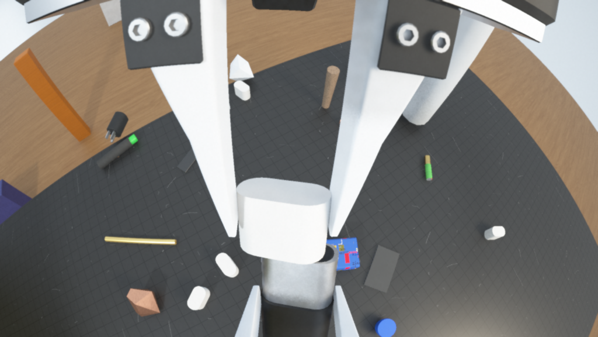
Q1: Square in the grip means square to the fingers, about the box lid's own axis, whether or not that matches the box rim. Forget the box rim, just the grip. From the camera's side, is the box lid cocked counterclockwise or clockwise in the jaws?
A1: clockwise
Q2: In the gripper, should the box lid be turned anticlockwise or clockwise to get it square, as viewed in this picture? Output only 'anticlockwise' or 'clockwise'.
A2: anticlockwise
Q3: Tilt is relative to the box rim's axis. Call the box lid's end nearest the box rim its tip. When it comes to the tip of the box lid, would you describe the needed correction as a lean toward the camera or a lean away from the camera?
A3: Toward
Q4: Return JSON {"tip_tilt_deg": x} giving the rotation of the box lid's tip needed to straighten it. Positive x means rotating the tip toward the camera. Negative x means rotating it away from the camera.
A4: {"tip_tilt_deg": 4}
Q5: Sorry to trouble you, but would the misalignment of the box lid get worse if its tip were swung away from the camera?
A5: Yes
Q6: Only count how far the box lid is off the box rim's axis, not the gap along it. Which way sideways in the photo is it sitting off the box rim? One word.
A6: left
